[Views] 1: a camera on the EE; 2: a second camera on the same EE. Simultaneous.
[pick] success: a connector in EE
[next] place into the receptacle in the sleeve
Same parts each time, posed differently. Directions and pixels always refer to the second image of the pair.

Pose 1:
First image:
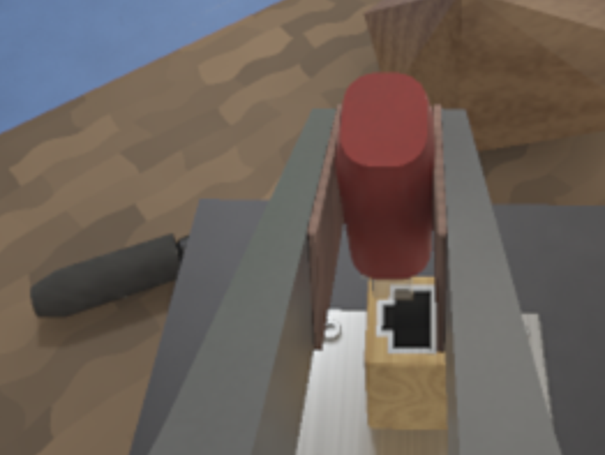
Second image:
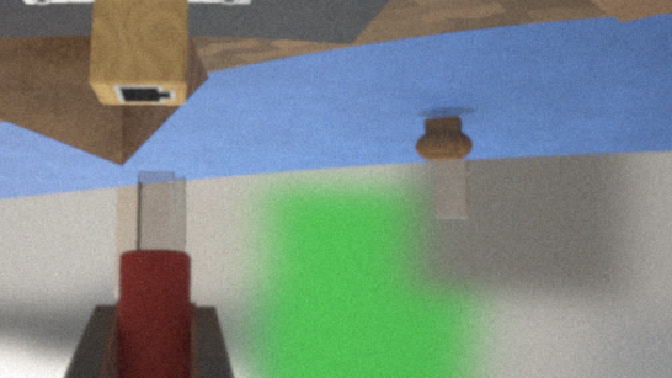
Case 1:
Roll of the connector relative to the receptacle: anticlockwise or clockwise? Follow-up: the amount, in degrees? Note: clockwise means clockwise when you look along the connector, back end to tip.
0°

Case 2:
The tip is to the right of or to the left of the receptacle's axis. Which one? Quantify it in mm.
4 mm right

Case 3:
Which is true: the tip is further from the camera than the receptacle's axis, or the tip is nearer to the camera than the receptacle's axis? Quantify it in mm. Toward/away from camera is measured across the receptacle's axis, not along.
0 mm
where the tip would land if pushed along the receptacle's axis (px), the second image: (159,95)
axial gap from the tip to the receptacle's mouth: 17 mm

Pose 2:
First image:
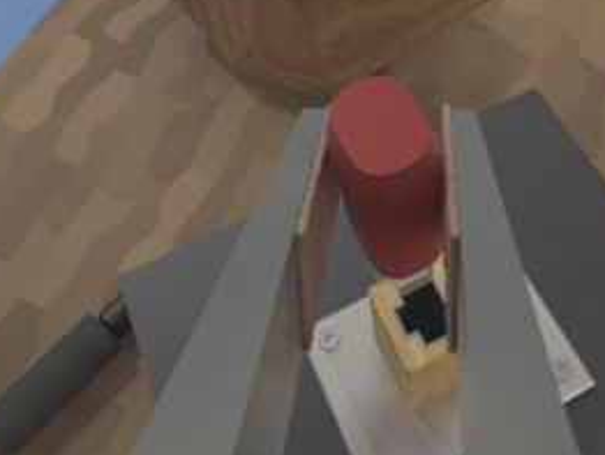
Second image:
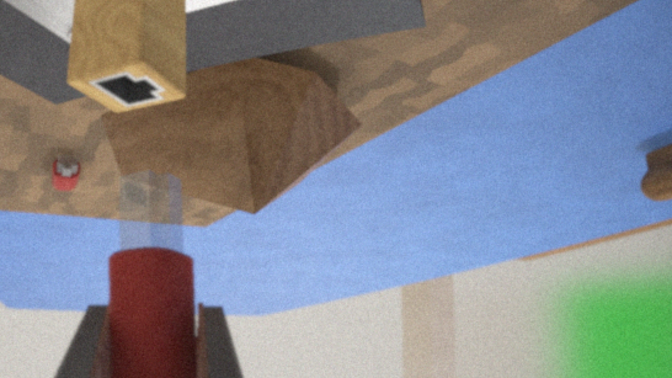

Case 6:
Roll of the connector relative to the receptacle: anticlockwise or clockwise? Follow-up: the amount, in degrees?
1° anticlockwise

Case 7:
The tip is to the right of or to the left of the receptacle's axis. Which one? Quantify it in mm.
5 mm right

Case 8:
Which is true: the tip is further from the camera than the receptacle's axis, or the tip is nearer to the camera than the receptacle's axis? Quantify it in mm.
2 mm further
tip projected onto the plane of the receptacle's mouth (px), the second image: (152,94)
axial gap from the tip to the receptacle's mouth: 18 mm

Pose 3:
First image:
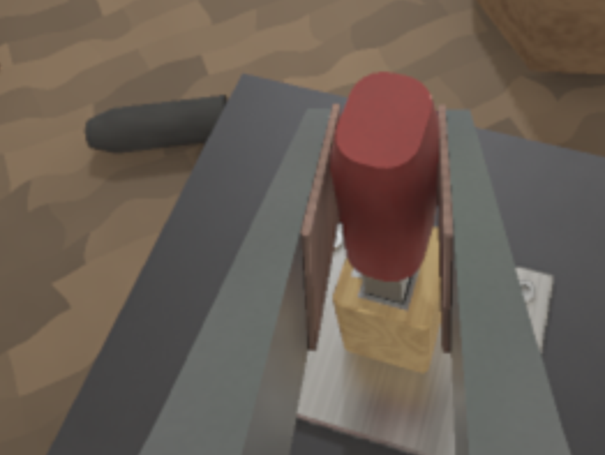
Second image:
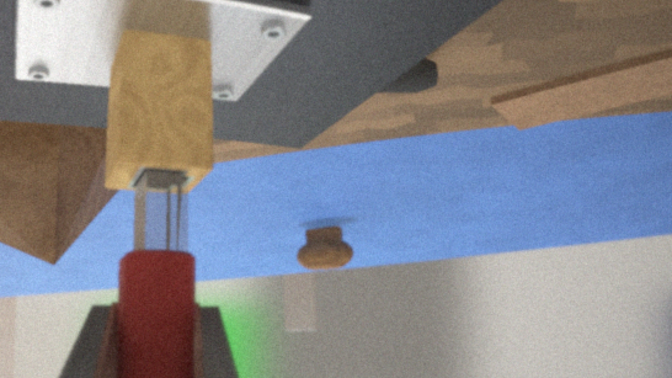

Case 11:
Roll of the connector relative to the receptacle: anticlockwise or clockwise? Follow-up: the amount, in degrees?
0°

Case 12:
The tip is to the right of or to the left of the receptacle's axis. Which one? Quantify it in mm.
0 mm

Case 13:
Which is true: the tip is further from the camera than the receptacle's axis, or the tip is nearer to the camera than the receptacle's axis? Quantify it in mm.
0 mm
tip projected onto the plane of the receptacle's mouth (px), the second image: (157,179)
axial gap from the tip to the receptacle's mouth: 0 mm

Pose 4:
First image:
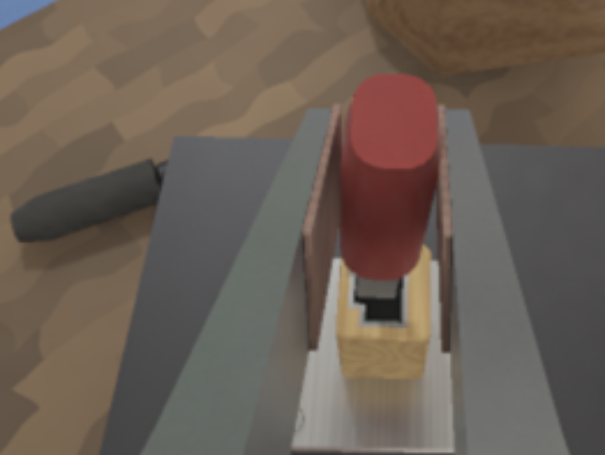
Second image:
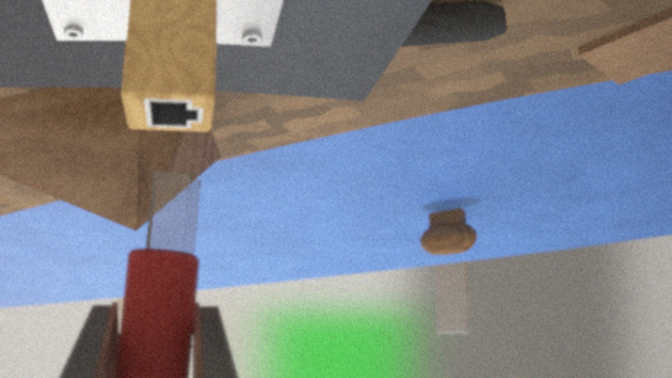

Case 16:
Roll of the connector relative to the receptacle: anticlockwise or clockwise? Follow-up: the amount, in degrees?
0°

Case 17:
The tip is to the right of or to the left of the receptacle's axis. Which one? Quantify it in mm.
1 mm right

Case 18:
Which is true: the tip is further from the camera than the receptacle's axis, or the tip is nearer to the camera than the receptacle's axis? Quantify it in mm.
1 mm nearer
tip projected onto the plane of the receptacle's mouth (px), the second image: (175,112)
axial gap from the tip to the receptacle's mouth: 14 mm

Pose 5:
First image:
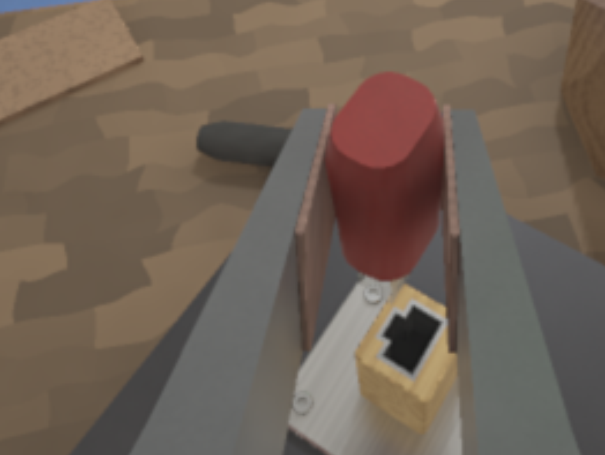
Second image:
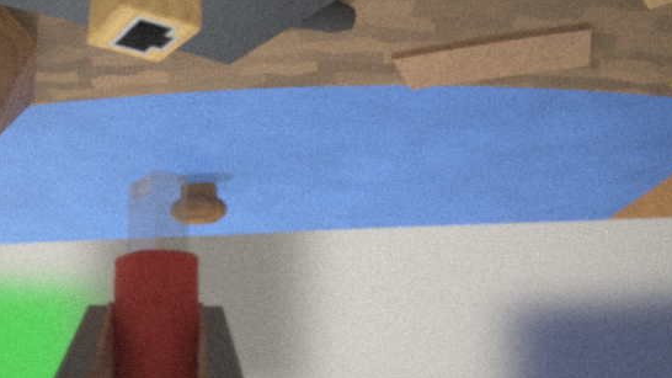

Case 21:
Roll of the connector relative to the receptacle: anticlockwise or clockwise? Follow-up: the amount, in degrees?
0°

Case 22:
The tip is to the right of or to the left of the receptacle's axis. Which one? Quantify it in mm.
4 mm right

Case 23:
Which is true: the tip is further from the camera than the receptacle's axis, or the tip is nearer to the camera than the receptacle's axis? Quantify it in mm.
2 mm further
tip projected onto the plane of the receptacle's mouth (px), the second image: (161,42)
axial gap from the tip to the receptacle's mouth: 30 mm
